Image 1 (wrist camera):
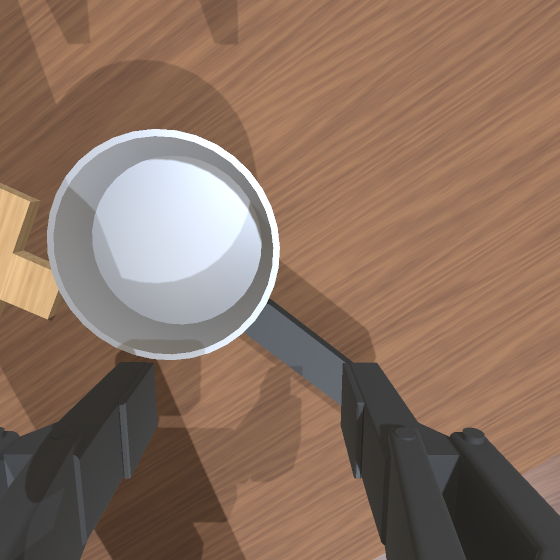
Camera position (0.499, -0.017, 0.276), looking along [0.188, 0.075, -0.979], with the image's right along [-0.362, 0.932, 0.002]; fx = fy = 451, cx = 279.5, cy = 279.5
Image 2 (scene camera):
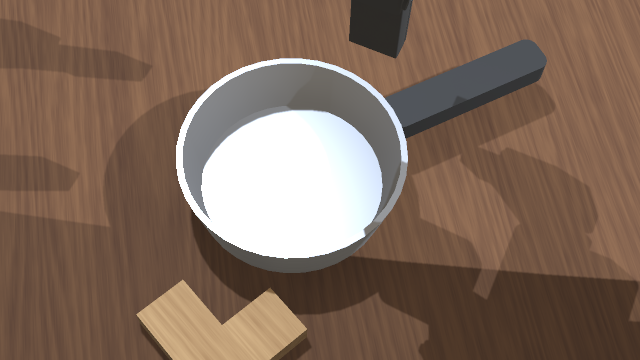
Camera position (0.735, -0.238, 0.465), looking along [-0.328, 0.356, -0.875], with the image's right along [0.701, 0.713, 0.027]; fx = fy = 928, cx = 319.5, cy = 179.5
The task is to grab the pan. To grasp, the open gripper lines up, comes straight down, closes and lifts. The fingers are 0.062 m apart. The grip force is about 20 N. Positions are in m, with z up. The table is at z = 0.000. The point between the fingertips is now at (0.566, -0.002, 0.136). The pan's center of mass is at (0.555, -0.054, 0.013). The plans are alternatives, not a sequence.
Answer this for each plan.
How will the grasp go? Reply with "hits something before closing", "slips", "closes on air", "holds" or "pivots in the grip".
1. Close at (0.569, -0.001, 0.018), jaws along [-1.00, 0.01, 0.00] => hits something before closing
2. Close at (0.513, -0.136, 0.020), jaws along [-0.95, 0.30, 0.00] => closes on air
